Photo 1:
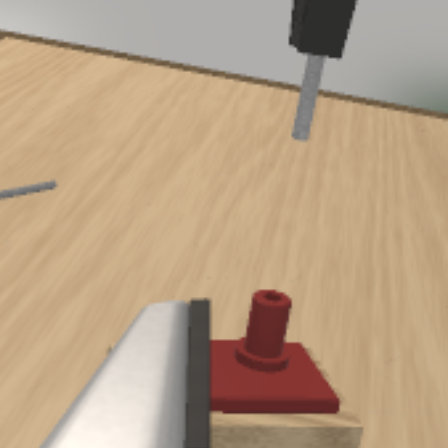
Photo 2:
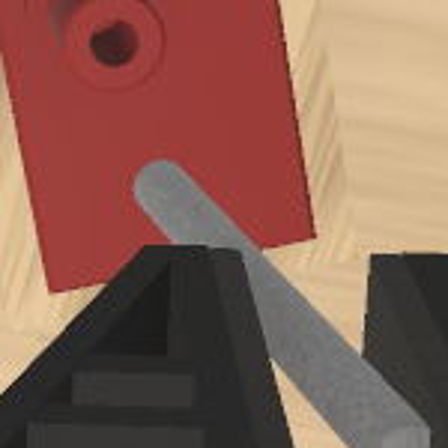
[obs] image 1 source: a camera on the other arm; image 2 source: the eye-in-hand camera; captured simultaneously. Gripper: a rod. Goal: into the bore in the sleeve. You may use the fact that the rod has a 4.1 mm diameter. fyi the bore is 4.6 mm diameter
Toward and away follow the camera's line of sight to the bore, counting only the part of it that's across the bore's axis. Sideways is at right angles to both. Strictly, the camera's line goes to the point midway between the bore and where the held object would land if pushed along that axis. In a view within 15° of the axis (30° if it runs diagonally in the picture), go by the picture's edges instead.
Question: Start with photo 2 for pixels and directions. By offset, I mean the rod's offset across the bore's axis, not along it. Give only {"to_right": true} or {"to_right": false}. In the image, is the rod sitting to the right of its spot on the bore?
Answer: {"to_right": false}
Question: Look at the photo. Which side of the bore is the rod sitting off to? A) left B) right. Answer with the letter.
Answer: A
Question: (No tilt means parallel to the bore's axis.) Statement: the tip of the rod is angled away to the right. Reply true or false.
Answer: false
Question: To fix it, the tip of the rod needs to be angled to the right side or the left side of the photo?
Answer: It needs to be angled to the right side.
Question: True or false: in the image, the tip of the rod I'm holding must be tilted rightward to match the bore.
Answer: True
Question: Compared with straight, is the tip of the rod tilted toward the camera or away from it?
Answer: The tip is tilted 4° toward the camera.
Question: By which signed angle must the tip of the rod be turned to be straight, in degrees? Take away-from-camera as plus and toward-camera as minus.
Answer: +4°
